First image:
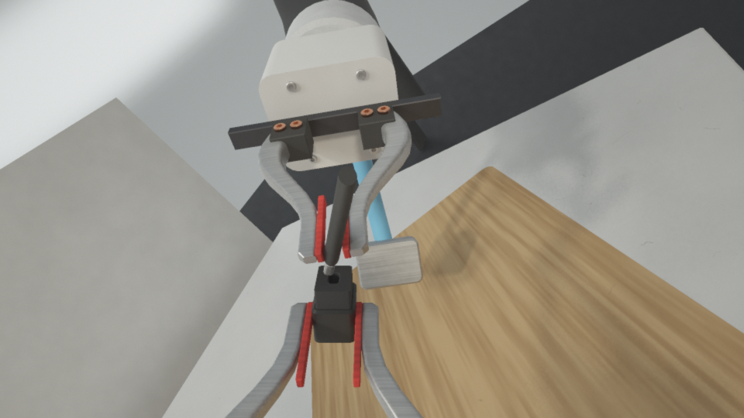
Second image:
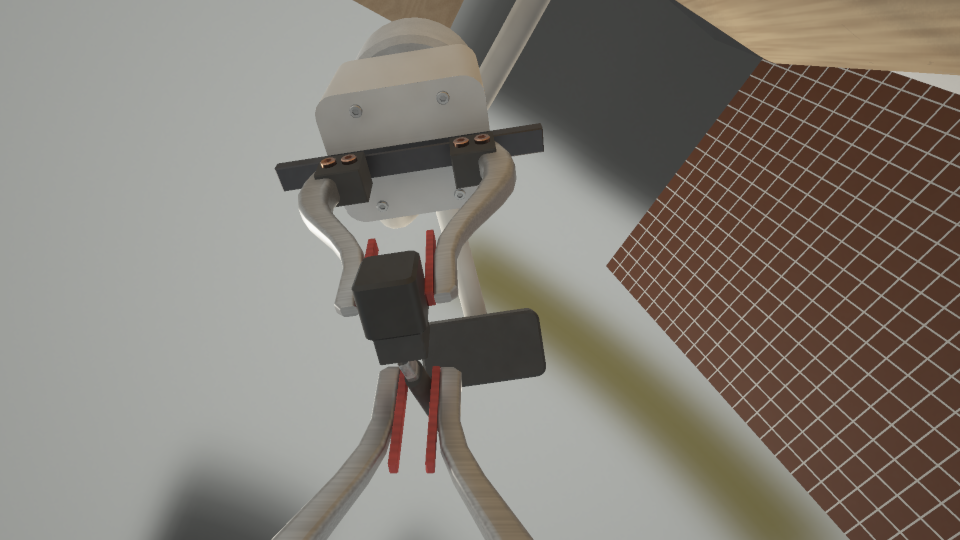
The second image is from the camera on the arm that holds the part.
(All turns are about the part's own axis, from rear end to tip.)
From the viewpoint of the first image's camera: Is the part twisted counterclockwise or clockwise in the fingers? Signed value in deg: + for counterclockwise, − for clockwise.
-4
